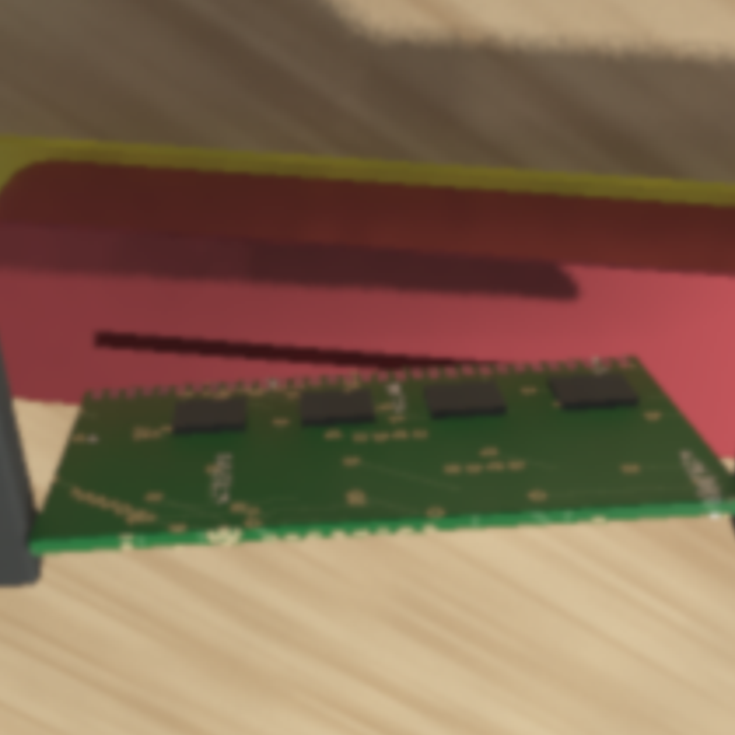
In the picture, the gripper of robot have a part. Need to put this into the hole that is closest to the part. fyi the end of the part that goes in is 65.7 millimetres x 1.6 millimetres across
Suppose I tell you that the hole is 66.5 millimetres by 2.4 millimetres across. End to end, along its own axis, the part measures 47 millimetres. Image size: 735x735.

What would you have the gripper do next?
Swing the part's rear end 5° to the left and 10° further from the camera, pivoting on its leading end. Twist it 6° clockwise, as seen from its rear end. Shift the part 1.3 mm to the left and 2.5 mm further from the camera. Then push it straight in.

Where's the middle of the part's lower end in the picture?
[357, 379]

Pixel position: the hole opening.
[350, 358]

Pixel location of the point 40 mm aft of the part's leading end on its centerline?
[380, 500]

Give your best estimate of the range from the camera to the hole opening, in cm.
18.3 cm

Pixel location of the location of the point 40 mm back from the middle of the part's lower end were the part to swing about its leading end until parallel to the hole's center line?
[333, 557]

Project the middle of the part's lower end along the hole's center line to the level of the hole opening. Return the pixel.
[363, 341]
